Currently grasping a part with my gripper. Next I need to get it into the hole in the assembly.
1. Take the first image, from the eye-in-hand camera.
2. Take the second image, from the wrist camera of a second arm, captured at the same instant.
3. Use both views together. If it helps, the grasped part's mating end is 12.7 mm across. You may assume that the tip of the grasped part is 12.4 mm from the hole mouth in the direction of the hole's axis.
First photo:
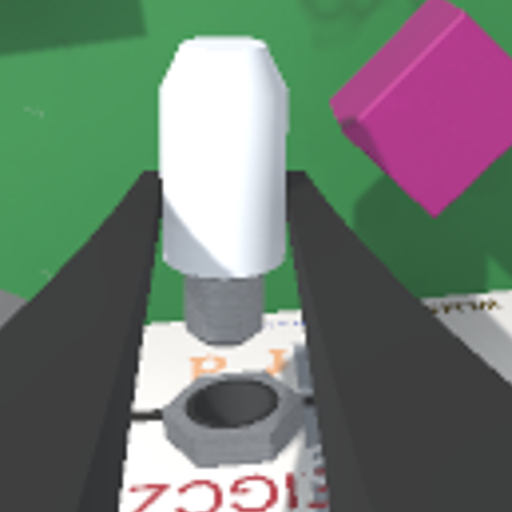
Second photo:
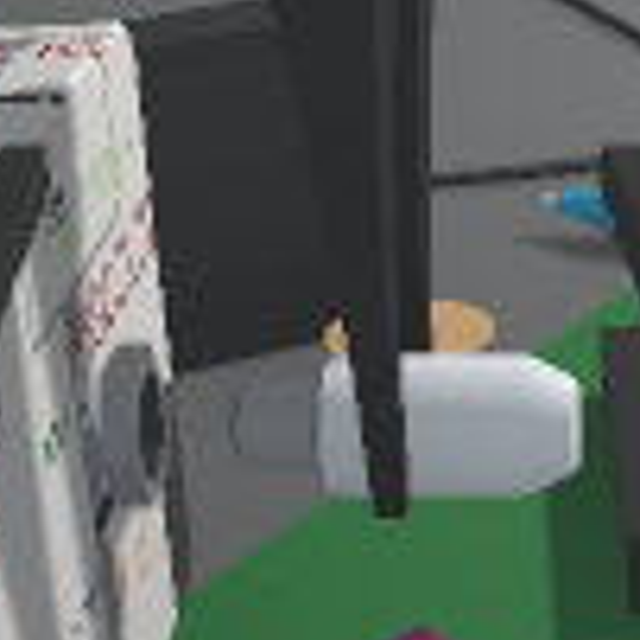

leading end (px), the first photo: [224, 334]
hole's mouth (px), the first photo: [231, 403]
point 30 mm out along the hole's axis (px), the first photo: [213, 233]
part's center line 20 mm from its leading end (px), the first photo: [224, 218]
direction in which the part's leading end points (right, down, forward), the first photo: [0.00, 0.96, 0.28]
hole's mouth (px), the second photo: [151, 425]
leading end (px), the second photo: [237, 424]
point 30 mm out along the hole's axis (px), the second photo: [361, 420]
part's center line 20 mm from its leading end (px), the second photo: [376, 425]
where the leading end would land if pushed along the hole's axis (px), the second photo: [151, 425]
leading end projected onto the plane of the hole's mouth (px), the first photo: [231, 402]
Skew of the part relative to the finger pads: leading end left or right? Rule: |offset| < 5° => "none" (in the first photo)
none
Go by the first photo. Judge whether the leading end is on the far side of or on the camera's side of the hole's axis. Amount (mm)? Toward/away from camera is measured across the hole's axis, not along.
0.1 mm to the far side
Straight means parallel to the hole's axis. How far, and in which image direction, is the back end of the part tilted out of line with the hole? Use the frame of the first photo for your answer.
5.6° to the right
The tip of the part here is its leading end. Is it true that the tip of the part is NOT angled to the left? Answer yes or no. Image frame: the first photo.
no
